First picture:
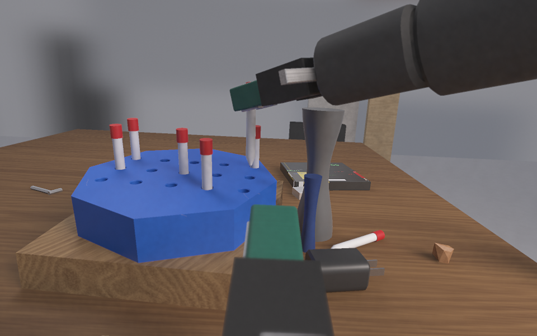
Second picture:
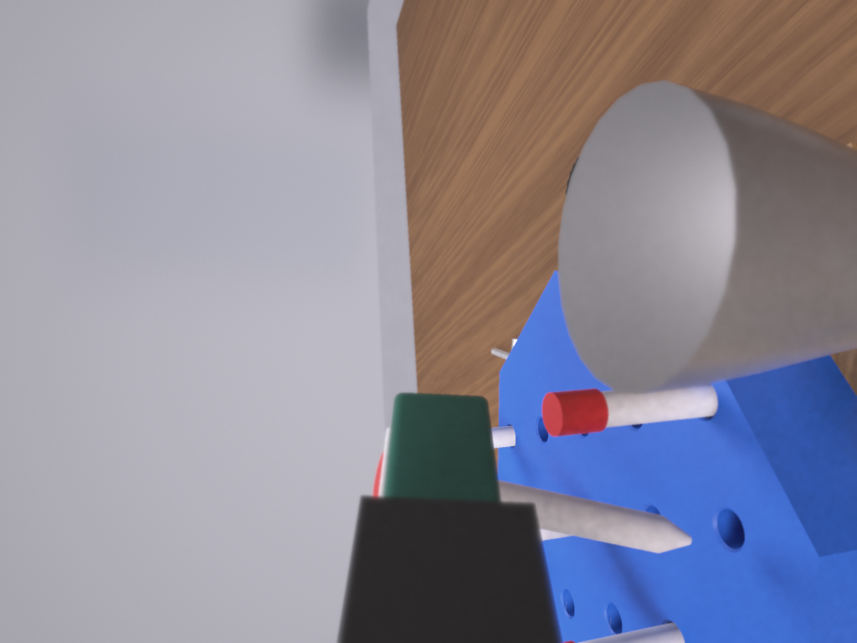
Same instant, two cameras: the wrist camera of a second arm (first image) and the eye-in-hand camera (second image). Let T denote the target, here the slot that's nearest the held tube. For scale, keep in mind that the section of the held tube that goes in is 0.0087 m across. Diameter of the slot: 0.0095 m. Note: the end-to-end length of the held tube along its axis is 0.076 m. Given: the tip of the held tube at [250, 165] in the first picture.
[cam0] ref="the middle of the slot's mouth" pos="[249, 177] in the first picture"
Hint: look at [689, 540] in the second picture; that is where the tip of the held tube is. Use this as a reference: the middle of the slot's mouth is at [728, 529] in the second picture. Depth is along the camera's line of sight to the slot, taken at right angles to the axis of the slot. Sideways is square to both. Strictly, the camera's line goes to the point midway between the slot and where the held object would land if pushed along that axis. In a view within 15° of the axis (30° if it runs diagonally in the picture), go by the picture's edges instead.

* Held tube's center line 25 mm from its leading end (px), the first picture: [250, 138]
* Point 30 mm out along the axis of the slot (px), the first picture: [250, 146]
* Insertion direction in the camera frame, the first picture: [-0.04, 0.94, 0.33]
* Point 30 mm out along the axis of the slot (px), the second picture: [620, 547]
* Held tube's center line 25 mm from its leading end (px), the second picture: [592, 519]
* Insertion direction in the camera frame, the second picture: [0.96, -0.05, 0.29]
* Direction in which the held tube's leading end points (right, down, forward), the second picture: [0.96, 0.24, 0.15]
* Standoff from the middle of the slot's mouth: 11.9 mm
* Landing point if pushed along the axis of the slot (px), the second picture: [730, 533]
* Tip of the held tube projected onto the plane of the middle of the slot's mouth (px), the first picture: [250, 177]
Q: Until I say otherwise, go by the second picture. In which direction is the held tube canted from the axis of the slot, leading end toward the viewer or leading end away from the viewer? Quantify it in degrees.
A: 0°
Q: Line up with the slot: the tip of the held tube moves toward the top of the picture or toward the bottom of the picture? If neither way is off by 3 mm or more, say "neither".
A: neither
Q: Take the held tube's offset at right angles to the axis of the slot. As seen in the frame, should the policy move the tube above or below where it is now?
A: Above
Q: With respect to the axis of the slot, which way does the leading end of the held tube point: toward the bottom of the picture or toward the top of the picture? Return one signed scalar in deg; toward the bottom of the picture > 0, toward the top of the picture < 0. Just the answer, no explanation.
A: 18
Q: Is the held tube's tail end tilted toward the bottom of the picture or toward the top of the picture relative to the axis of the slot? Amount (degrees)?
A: Up, 18°
